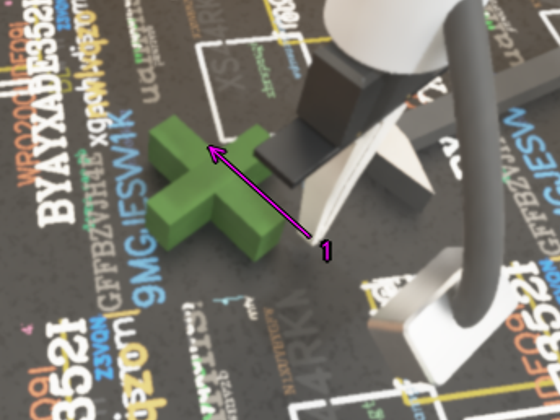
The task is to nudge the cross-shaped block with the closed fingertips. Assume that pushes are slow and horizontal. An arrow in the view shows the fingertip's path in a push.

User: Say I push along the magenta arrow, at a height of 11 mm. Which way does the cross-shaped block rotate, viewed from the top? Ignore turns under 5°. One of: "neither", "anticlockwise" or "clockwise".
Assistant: anticlockwise
